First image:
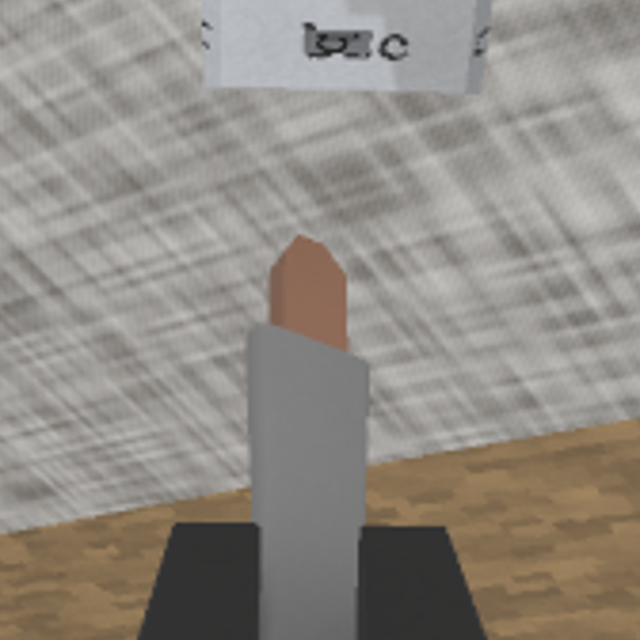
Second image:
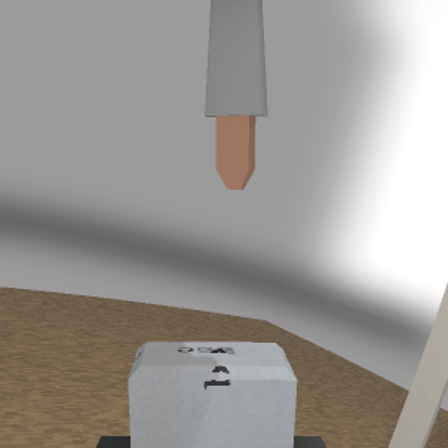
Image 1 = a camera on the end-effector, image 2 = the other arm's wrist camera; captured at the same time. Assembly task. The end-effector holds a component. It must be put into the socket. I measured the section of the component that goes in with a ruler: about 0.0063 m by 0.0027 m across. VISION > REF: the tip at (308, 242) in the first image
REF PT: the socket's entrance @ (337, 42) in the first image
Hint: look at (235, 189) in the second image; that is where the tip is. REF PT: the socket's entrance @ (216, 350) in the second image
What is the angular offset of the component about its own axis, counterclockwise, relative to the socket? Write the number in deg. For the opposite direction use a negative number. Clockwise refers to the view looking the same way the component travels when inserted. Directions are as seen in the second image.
-29
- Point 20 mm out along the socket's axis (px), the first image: (340, 174)
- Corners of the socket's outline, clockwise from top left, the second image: (198, 348), (233, 348), (234, 352), (198, 352)
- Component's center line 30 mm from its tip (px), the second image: (236, 26)
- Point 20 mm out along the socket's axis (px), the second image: (216, 245)
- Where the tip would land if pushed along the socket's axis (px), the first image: (307, 32)
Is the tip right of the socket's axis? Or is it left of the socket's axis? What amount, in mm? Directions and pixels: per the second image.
Right, 3.2 mm
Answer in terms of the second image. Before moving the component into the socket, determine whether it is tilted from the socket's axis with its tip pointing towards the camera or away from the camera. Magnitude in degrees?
0°
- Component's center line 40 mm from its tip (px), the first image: (308, 617)
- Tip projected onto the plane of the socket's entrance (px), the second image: (232, 352)
